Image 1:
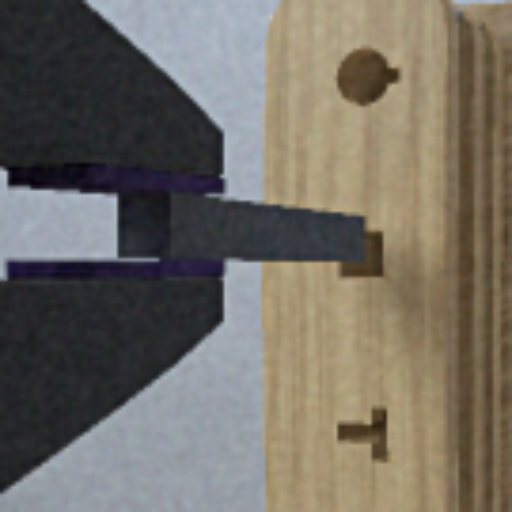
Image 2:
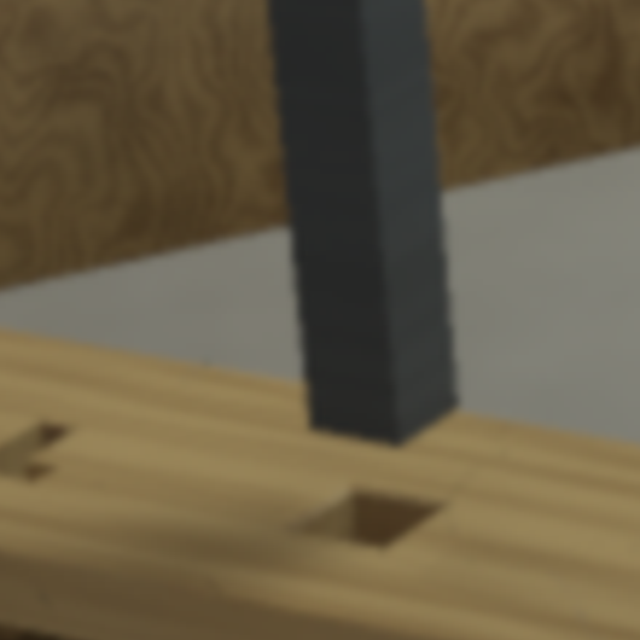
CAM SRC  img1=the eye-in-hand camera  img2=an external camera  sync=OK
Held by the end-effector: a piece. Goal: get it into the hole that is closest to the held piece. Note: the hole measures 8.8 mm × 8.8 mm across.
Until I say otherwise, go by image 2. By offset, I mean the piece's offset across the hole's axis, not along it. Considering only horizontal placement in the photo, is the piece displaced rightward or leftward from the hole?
It's displaced rightward.

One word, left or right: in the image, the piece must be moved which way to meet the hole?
left

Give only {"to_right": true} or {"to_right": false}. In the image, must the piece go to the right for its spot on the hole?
{"to_right": false}

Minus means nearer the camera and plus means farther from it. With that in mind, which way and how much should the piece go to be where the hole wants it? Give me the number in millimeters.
+2 mm

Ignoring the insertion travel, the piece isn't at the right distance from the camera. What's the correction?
Move it farther from the camera.

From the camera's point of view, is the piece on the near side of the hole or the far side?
The near side.
